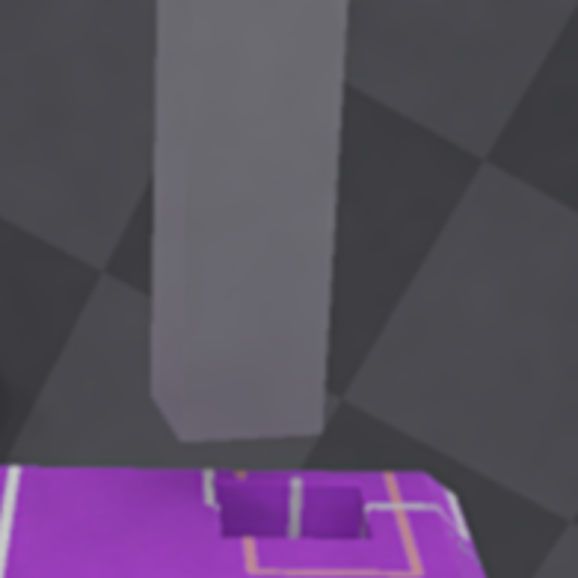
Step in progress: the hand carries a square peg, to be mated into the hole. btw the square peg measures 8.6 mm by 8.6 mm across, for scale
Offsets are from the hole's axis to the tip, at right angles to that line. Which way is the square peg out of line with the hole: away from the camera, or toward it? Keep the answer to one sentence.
It is out of line away from the camera.
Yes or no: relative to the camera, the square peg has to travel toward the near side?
Yes
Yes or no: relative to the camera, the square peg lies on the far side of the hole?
Yes
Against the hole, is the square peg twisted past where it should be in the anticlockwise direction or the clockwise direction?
anticlockwise
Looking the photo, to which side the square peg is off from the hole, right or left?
Left
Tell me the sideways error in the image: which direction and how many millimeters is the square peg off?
Left, 3.8 mm
